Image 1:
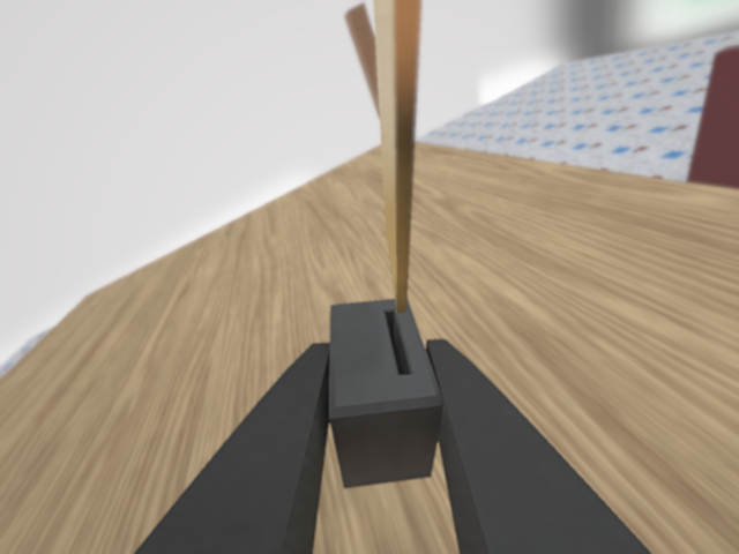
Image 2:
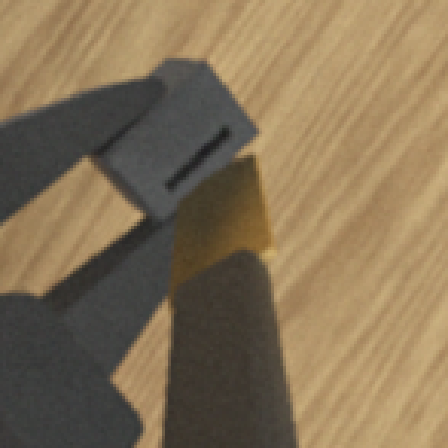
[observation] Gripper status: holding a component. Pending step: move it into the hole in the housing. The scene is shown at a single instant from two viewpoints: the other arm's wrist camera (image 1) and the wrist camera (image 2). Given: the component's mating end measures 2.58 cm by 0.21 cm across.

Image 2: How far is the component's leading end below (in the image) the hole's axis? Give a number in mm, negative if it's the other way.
1
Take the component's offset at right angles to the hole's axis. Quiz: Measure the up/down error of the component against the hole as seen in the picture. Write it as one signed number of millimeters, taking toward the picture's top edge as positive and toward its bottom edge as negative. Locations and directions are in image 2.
-1 mm
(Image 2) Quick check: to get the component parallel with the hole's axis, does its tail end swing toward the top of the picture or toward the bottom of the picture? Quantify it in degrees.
up, 16.5°
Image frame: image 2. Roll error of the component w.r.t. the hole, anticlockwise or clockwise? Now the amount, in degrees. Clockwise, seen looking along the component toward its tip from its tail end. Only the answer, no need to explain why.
clockwise, 3.5°
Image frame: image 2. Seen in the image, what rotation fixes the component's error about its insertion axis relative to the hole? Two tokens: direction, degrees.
anticlockwise 3.5
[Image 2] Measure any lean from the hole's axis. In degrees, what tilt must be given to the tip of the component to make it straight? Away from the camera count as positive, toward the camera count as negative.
-14.4°
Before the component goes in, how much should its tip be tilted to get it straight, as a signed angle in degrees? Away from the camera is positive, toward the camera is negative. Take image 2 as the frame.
-14.4°
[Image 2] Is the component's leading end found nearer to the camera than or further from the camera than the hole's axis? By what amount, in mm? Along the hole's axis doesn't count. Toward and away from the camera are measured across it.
nearer, 2 mm
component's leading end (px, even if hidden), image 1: [395, 283]
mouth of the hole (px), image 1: [396, 338]
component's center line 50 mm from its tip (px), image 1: [391, 65]
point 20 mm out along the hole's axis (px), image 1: [397, 286]
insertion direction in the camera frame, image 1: [0.04, 0.82, 0.56]
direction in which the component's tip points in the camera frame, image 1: [0.09, 0.56, 0.83]
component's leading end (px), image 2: [217, 172]
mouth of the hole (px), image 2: [198, 159]
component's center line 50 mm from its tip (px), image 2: [219, 242]
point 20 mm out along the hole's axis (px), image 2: [220, 169]
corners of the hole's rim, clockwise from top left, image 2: [163, 185], [226, 126], [233, 134], [170, 193]
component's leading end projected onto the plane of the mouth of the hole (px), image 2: [192, 161]
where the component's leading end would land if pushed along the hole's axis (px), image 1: [394, 342]
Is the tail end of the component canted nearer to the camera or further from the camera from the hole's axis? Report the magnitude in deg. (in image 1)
nearer, 21.7°
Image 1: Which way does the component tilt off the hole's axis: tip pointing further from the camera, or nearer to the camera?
further
